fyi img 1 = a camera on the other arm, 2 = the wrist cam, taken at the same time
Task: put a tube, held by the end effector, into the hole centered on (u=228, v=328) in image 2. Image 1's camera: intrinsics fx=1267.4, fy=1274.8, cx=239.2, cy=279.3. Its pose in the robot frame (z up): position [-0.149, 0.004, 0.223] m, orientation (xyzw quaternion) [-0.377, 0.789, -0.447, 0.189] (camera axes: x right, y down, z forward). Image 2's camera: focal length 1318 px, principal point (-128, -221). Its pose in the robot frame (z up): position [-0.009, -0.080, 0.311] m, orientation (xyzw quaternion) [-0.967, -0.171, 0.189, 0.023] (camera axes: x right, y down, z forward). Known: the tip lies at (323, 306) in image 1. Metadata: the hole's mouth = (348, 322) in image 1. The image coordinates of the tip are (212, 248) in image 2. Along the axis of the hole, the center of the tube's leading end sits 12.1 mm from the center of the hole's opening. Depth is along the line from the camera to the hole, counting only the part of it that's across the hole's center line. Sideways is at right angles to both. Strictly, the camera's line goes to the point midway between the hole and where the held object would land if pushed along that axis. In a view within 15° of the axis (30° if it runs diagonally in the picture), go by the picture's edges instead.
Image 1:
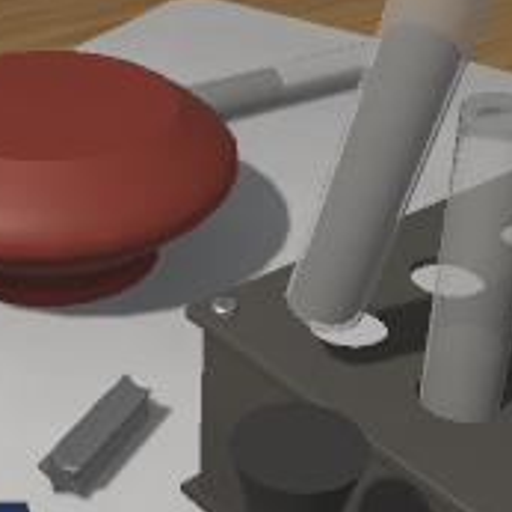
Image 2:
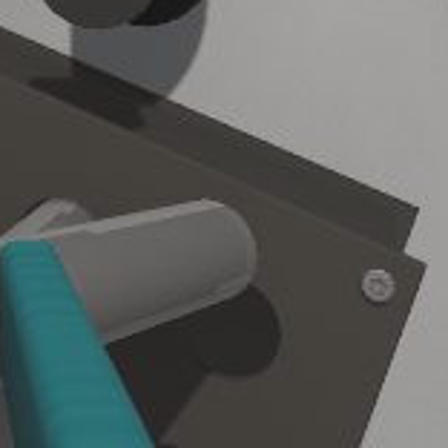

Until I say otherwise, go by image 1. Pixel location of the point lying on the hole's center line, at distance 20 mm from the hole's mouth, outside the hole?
(357, 231)
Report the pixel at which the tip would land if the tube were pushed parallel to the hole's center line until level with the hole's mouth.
(318, 361)
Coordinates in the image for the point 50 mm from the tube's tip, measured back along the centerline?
(410, 77)
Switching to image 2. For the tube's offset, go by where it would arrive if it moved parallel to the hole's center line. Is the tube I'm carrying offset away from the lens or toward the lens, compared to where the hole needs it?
It's offset toward the lens.
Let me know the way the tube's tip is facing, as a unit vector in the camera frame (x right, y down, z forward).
[0.58, 0.18, 0.79]
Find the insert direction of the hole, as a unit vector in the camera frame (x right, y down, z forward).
[0.36, 0.11, 0.93]
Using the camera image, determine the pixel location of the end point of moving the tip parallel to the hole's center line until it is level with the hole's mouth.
(221, 232)
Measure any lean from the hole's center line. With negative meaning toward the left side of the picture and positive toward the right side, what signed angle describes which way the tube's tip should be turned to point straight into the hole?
-15°
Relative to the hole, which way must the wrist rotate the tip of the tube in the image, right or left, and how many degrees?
Left, 15 degrees
